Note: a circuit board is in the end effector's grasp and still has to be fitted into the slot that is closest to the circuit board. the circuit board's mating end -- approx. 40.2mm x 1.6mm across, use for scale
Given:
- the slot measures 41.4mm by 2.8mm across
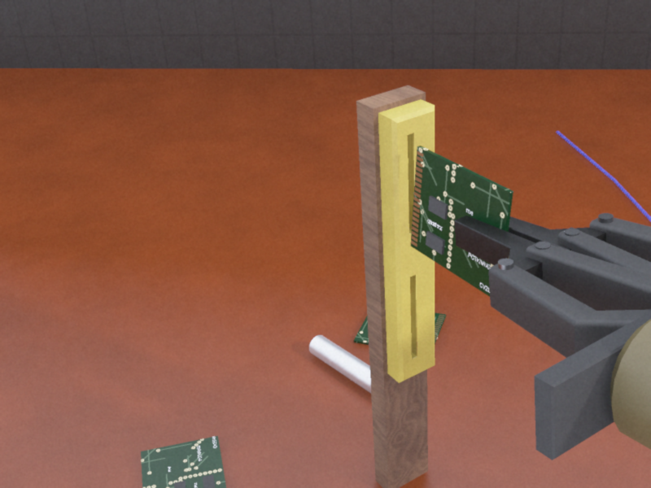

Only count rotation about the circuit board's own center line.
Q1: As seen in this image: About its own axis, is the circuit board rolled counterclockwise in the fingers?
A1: no
